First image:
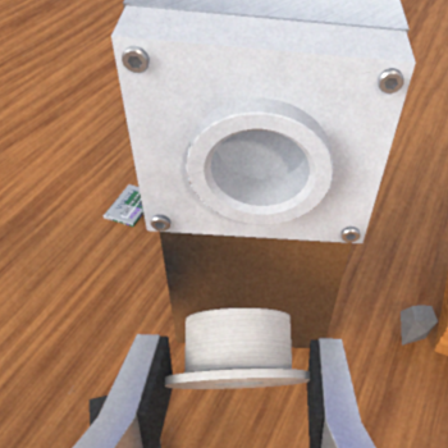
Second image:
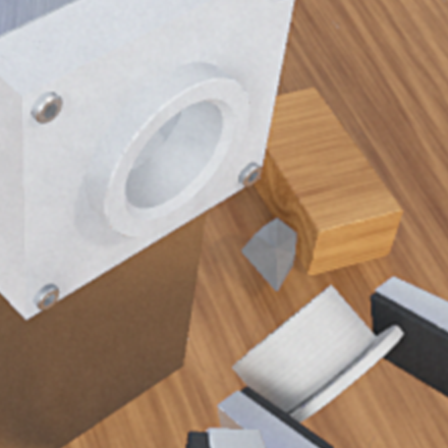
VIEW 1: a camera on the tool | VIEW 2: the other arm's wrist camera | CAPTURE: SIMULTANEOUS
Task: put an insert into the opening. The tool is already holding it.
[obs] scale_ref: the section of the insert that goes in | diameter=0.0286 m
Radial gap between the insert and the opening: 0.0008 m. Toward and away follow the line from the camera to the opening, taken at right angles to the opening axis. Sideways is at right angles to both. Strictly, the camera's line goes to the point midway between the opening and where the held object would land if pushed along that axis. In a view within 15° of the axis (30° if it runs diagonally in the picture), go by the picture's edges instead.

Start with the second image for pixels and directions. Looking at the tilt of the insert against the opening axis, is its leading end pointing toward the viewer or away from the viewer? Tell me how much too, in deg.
21° toward
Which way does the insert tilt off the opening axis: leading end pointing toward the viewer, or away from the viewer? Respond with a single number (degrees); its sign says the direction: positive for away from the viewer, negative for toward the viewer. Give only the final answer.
-21
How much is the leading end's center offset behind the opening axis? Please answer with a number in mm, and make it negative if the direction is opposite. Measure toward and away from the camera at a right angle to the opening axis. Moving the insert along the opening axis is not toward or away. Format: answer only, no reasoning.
12.9
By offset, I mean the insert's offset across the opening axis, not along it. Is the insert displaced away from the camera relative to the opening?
Yes
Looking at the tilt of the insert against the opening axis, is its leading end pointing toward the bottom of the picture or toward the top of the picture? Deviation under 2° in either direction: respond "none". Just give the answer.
up
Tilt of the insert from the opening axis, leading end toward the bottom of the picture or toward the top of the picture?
up
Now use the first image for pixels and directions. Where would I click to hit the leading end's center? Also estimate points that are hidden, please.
[238, 319]
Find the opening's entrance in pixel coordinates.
[260, 175]
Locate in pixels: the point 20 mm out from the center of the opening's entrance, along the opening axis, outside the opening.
[257, 222]
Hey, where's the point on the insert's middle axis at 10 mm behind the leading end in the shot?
[238, 355]
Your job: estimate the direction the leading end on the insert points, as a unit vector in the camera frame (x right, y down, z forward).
[-0.05, -0.94, 0.33]
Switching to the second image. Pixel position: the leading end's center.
[281, 326]
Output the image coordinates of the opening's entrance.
[180, 160]
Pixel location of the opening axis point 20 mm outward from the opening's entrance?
[240, 211]
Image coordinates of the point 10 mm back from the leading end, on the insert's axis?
[311, 361]
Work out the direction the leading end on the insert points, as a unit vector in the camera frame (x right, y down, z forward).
[-0.62, -0.76, 0.19]
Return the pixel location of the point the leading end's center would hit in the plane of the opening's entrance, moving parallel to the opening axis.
[162, 220]
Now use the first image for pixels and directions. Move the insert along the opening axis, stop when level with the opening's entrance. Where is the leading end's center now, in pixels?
[247, 215]
